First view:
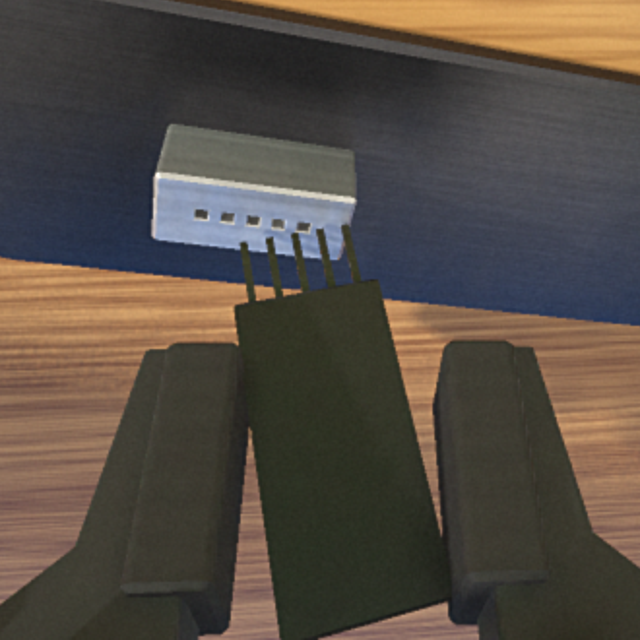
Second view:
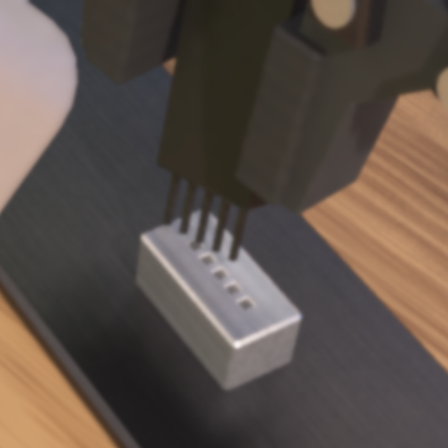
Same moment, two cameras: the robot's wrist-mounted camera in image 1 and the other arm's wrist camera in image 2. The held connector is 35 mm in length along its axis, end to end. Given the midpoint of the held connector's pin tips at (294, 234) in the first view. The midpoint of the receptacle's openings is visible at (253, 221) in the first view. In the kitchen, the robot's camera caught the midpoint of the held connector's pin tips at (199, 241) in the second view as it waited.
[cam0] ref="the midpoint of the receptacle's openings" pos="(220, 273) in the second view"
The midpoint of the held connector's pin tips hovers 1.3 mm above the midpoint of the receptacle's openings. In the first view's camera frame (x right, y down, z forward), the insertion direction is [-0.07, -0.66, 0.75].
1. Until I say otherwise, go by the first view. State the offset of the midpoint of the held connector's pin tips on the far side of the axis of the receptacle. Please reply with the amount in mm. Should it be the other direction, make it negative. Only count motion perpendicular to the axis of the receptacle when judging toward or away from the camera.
0.1
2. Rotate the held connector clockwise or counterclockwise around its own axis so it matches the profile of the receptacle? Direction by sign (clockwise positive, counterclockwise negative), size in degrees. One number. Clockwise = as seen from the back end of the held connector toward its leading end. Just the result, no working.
10.6
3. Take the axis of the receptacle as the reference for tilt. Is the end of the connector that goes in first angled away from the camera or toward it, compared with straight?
toward
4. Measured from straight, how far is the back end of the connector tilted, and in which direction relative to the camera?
16.3°, away from the camera
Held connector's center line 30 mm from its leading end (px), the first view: (357, 560)
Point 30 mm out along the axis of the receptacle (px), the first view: (218, 520)
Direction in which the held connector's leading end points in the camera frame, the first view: [-0.24, -0.84, 0.49]
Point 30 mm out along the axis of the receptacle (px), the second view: (259, 62)
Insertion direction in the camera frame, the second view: [0.01, 0.56, 0.83]
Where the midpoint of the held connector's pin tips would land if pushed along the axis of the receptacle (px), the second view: (198, 250)
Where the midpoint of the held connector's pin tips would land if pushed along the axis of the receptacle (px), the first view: (295, 225)
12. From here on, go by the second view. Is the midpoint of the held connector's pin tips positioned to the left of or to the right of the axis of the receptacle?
Left
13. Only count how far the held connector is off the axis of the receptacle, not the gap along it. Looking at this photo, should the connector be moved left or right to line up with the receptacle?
It should be moved right.
